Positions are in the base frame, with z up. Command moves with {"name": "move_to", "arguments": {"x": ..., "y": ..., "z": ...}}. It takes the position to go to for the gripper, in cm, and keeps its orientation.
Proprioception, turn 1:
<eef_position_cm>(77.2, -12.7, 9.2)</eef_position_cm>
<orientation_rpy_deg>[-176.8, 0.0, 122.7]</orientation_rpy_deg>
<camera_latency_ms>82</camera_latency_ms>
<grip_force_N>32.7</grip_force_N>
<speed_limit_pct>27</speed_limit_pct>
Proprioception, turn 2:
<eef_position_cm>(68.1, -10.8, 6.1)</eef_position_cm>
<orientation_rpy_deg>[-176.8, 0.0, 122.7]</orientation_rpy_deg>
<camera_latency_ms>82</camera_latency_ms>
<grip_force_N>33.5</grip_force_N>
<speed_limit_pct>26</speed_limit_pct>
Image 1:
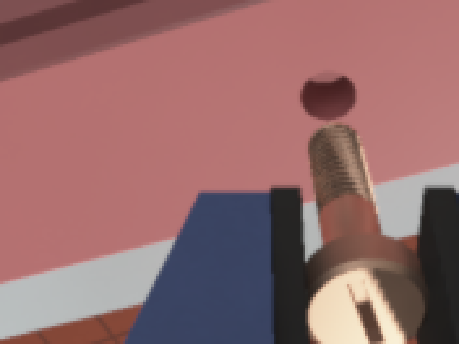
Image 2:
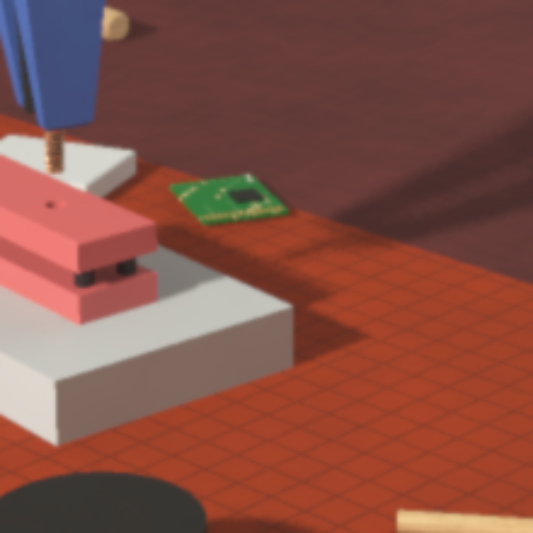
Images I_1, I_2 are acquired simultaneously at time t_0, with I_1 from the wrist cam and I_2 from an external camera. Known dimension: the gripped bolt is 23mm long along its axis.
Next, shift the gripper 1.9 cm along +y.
{"name": "move_to", "arguments": {"x": 68.1, "y": -8.9, "z": 6.1}}
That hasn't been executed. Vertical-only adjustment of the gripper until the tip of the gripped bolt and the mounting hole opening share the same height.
{"name": "move_to", "arguments": {"x": 68.1, "y": -10.8, "z": 5.2}}
